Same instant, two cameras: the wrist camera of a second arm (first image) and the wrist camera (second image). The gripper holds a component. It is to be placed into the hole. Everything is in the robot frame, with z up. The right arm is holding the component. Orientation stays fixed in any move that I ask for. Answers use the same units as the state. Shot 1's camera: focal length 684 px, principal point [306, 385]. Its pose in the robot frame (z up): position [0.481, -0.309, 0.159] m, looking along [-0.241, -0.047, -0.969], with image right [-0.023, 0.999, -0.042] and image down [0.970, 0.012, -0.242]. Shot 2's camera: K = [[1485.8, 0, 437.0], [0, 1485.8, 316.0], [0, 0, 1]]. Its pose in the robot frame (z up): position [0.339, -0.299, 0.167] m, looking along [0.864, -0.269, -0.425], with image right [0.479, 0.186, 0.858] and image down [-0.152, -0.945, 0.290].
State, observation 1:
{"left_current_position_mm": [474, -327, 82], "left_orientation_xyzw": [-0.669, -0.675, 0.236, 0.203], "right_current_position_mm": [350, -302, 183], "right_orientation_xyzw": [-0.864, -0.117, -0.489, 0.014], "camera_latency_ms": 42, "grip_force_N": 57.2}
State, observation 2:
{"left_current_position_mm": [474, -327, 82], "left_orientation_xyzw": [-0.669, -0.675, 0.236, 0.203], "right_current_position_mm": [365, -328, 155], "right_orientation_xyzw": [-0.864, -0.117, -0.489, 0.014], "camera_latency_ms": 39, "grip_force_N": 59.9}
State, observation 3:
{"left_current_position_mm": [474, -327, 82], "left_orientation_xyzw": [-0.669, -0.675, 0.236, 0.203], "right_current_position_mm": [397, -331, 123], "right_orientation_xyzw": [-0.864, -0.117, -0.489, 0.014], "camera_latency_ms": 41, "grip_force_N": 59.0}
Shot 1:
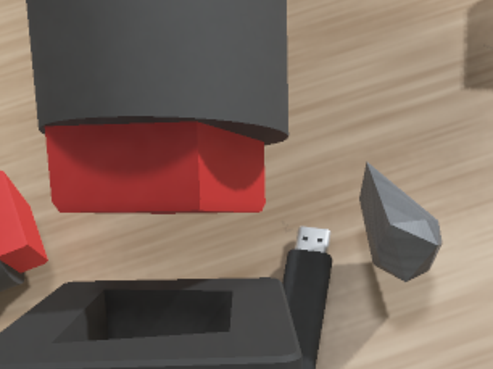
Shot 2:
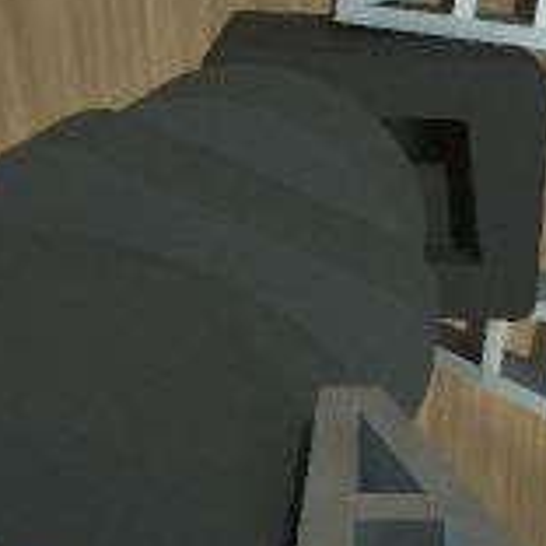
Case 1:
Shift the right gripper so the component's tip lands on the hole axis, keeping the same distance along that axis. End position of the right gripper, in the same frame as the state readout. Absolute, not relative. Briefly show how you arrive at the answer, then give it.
Now at [397, -331, 123]
Move by [5, 0, 7]
x: 397 + 5 = 402
y: -331 + 0 = -331
z: 123 + 7 = 130
Answer: [402, -331, 130]

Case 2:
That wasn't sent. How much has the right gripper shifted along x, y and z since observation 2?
[32, -3, -32]
